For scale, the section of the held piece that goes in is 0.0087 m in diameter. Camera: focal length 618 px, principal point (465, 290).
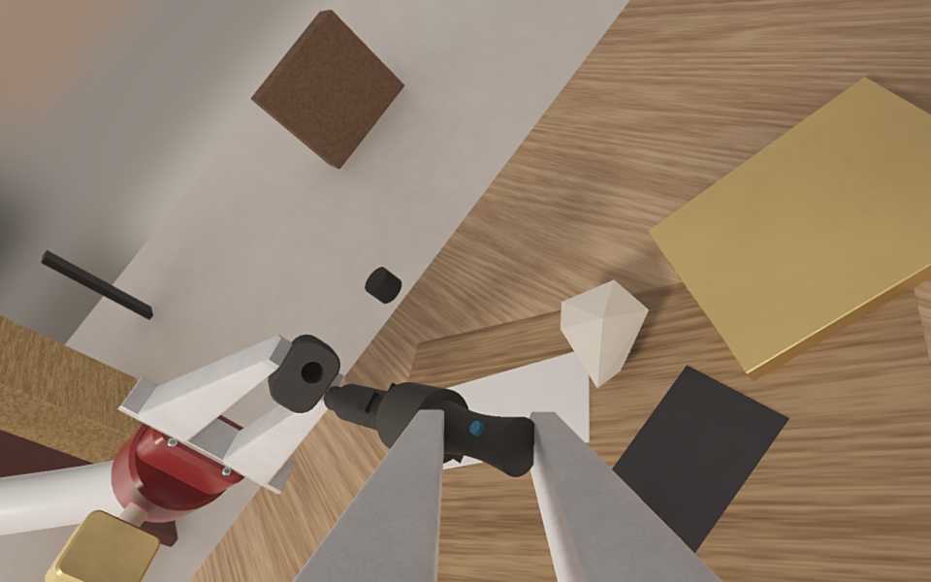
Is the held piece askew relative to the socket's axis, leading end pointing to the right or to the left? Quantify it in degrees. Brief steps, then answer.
Leading end at (333, 397)
50 mm back along its center line: (417, 420)
If it were straight, that would be at (359, 443)
The difference has a component of 61.4 px to the right
At about 3.4 px/mm, that's 61.4 / 3.4 = 18.1 mm
Its back end leans asin(18.1 / 50) = 21° that way, so its leading end points to the left
Answer: 21° left
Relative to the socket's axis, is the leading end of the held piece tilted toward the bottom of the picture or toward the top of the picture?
Down
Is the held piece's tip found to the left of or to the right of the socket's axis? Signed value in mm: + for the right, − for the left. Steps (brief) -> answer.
Leading end at (333, 397), socket at (312, 372)
Gap along the axis ≈ 41.7 mm
Pushed straight in, it lands at (319, 372)
Its miss has a component of 7.0 px to the right
Scale that way ≈ 2.44 px/mm
Offset = 7.0 / 2.44 = 2.9 mm
Answer: +2.9
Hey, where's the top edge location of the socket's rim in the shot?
(312, 361)
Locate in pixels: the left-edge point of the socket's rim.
(301, 373)
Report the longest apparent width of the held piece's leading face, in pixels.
24
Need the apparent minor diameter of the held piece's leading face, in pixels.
20
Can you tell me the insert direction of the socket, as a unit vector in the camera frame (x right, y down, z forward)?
[-0.34, -0.10, 0.93]
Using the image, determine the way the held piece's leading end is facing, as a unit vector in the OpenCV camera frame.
[-0.66, 0.00, 0.75]
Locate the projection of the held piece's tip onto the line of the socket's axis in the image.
(325, 398)
